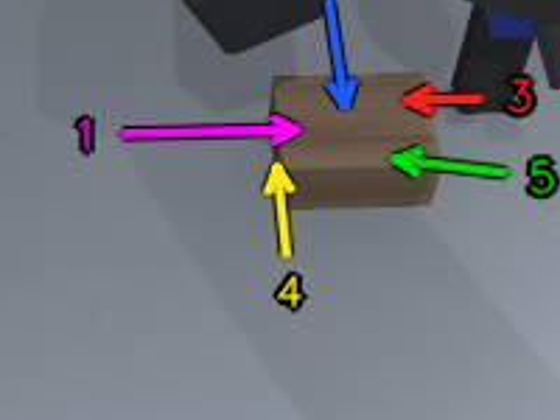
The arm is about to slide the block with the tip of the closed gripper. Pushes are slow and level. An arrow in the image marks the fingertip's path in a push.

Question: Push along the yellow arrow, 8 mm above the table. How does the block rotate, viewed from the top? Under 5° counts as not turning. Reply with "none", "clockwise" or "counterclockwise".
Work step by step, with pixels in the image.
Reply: The push goes from (286, 254) to (277, 167).
In the image, it goes mostly up.
The center of mass is at (351, 140). Projected to the push's height, it's at (350, 145).
The push's line passes left of the center of mass.
Pushing up, left of the center of mass, turns it clockwise.
Answer: clockwise
